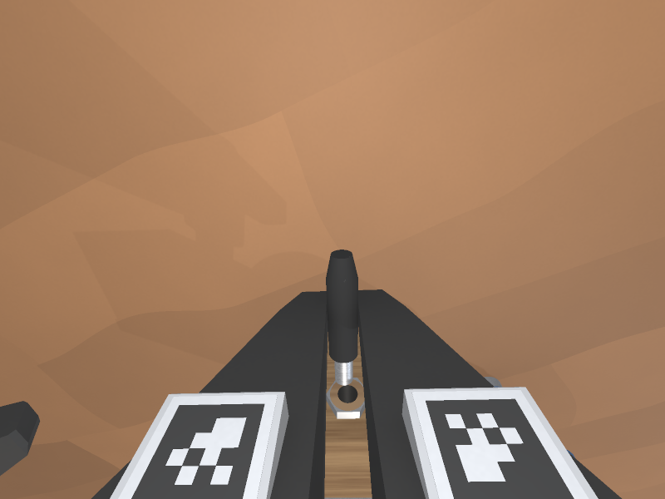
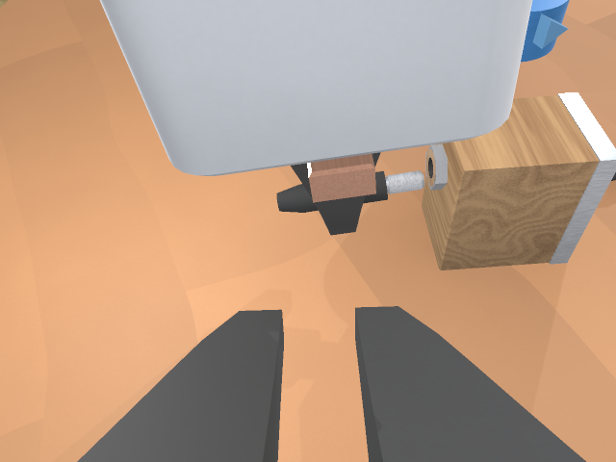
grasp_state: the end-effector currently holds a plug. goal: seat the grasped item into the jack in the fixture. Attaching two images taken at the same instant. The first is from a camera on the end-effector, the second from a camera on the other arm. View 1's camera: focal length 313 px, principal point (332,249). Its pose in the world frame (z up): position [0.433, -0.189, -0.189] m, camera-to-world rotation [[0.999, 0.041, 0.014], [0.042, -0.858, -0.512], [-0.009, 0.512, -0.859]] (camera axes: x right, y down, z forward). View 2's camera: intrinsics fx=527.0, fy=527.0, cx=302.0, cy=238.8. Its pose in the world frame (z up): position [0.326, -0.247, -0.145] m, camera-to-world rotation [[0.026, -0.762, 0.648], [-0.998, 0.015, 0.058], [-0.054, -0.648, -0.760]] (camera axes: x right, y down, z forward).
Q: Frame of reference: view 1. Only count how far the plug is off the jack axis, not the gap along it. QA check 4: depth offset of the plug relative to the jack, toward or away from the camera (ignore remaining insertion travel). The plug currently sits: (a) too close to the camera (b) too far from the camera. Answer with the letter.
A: b

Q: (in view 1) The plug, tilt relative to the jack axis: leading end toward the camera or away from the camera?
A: toward

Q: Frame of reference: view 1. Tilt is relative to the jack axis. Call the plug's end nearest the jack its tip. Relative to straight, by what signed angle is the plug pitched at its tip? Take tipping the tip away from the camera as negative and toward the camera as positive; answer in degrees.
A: +7°

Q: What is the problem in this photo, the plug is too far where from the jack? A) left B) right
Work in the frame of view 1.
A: A

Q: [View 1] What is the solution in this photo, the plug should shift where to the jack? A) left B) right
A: B

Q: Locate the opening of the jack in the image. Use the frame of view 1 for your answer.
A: (347,393)

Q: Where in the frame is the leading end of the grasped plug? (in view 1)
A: (344,380)

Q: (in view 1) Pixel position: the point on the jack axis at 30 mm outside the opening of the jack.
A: (346,320)

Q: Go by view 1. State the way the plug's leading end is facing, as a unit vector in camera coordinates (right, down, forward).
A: [0.03, 0.91, 0.41]

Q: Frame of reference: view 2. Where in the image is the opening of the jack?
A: (430,168)

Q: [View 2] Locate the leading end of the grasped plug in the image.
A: (423,179)

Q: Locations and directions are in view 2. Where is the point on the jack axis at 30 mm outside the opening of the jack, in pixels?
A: (326,175)

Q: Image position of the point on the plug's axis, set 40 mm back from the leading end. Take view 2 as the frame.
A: (288,200)

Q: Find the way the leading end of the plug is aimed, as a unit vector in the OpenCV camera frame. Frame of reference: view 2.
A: [0.98, -0.15, -0.10]

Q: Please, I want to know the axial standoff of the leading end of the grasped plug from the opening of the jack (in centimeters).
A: 0.19 cm

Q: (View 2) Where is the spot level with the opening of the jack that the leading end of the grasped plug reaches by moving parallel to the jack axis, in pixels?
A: (430,178)

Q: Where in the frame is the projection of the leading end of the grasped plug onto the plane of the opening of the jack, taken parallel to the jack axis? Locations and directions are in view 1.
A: (344,384)

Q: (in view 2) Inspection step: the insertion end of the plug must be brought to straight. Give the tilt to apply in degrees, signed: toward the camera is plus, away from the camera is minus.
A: -5°

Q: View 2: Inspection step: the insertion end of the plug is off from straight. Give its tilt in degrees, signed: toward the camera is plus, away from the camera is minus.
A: 5°
